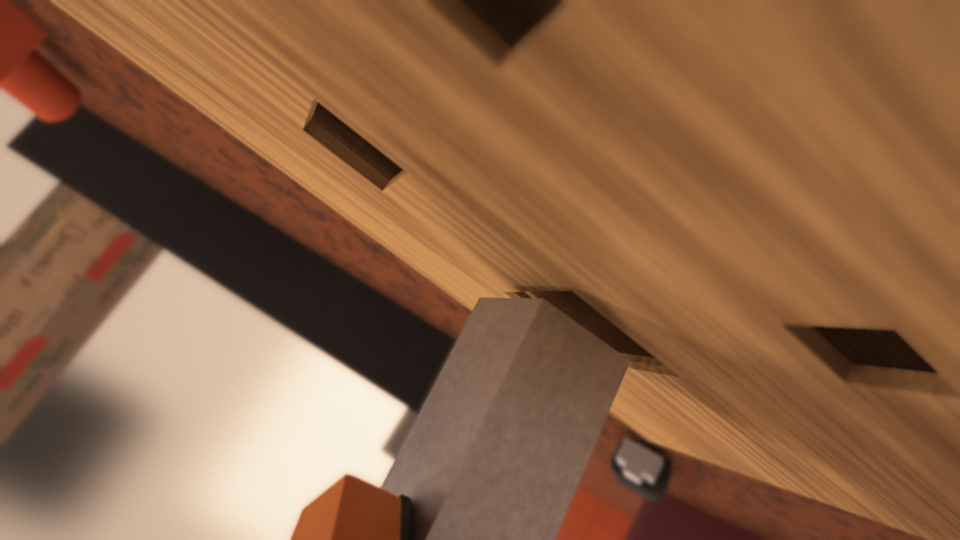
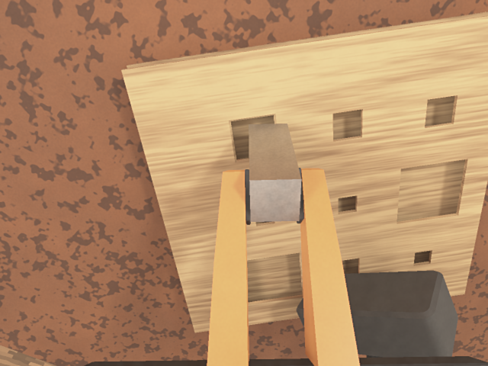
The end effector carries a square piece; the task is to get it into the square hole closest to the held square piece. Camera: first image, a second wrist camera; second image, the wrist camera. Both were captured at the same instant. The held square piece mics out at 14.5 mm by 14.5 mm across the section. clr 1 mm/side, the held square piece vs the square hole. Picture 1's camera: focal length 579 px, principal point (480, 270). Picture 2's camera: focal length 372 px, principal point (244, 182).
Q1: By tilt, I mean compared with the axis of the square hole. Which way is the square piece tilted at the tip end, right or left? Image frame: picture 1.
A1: Left
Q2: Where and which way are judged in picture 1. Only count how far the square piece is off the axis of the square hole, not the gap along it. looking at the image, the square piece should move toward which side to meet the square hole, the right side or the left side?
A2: the right side
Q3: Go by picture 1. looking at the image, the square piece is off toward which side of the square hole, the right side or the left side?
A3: the left side
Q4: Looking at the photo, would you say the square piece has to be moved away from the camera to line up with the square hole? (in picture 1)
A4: Yes
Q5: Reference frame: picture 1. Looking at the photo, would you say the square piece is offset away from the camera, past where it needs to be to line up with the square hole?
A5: No
